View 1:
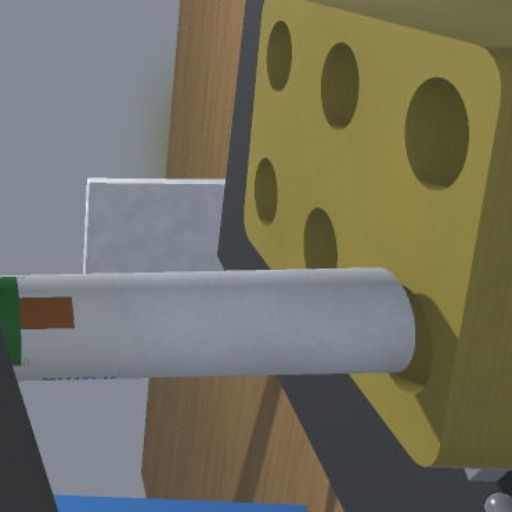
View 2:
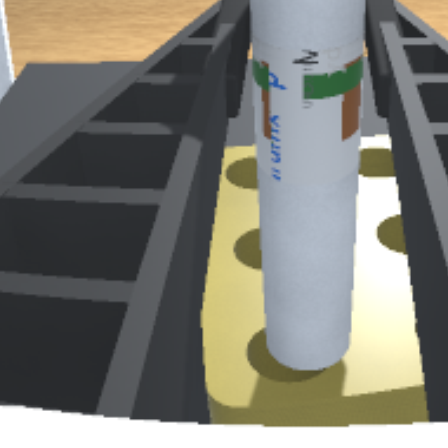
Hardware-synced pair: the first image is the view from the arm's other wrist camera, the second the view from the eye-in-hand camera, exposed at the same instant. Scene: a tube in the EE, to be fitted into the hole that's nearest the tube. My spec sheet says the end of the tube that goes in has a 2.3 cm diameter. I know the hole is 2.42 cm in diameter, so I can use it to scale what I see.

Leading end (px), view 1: [389, 319]
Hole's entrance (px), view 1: [402, 338]
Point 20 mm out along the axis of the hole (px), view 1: [312, 335]
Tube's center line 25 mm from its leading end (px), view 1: [278, 321]
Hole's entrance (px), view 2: [289, 351]
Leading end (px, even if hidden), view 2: [308, 340]
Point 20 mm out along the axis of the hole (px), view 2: [288, 299]
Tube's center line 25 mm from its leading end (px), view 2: [308, 277]
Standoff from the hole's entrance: 4 mm
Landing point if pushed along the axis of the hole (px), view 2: [308, 350]
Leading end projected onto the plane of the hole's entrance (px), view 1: [407, 319]
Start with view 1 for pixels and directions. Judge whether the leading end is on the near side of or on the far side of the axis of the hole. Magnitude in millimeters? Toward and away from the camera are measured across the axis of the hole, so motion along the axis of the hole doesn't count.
Near side, 3 mm
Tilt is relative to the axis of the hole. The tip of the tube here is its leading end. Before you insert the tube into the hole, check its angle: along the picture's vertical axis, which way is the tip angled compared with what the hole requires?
Up
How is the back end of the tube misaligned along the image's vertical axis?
Tilted down
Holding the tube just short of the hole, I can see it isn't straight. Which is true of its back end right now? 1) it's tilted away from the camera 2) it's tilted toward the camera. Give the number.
2
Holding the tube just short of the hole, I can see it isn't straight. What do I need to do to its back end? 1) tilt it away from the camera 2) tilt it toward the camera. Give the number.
1
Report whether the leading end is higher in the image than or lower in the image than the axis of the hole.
Higher
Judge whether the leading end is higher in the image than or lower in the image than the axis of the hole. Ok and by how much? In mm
Higher, 4 mm
